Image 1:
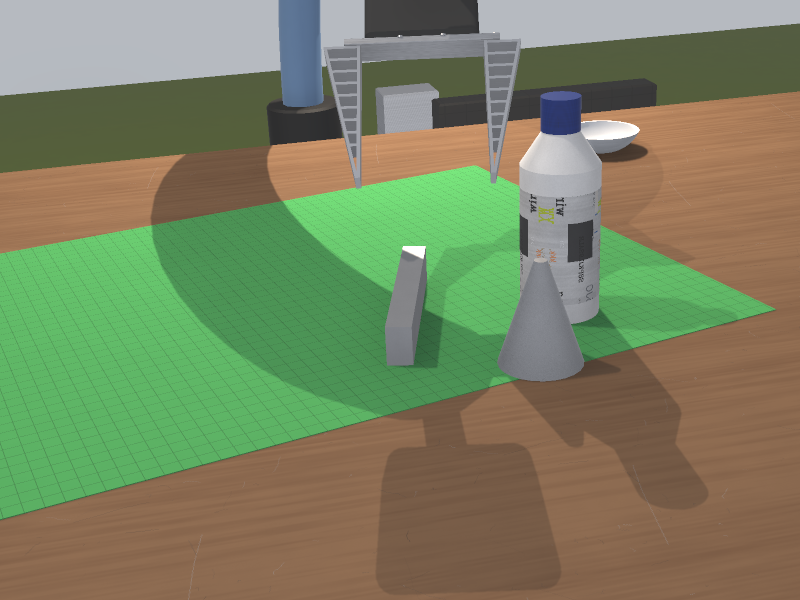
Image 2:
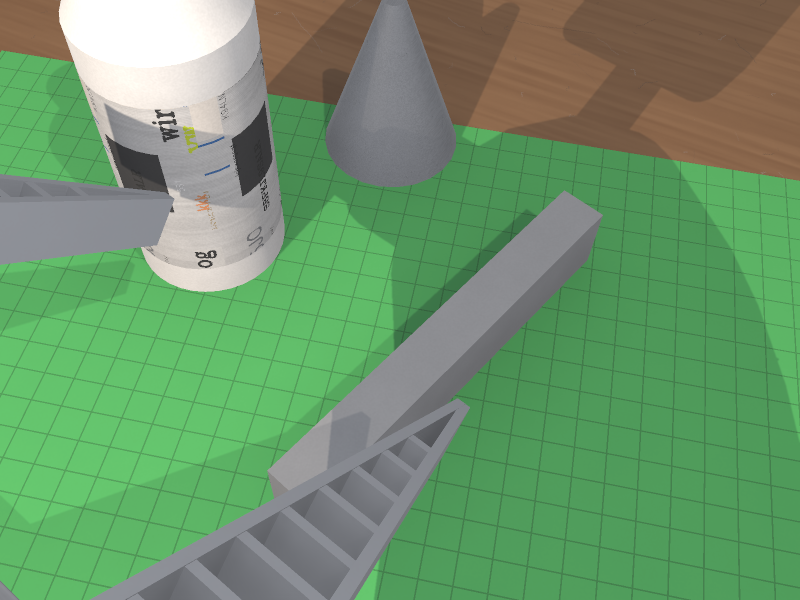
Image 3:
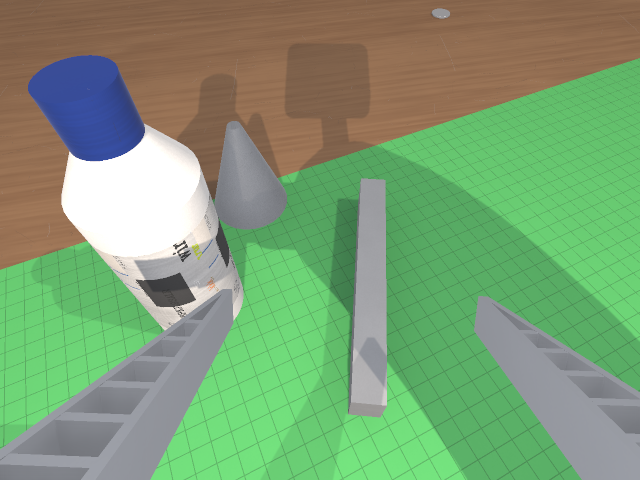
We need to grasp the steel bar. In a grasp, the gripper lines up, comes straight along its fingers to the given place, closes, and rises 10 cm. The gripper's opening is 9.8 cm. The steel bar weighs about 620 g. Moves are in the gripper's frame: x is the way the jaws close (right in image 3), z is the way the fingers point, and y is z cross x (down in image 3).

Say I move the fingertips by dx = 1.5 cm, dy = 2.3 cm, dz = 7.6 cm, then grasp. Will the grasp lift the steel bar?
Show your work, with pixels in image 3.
Open fingertips: (290, 290) and (451, 295)
Their height above the table: 2.2 cm
Way in: clear.
The fingers overlap it by 1.9 cm from their tips.
Width at the pads: 1.8 cm
Once gripped, the pads press on it head-on.
Weight: about 620 g
Center of mass: (369, 281)
The pads can hold that.
Answer: Yes.

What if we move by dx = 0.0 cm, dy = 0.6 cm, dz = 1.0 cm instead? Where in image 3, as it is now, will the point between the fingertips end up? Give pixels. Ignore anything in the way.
(351, 312)
